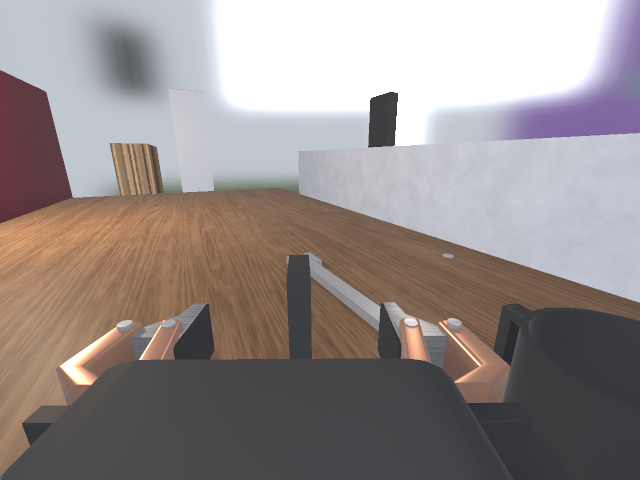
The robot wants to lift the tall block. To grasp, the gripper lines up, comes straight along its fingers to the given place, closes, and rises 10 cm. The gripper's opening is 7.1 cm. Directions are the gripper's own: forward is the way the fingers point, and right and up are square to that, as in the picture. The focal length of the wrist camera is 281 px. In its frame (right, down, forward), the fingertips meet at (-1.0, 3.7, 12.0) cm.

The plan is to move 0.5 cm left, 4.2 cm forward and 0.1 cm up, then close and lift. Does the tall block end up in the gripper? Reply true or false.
false
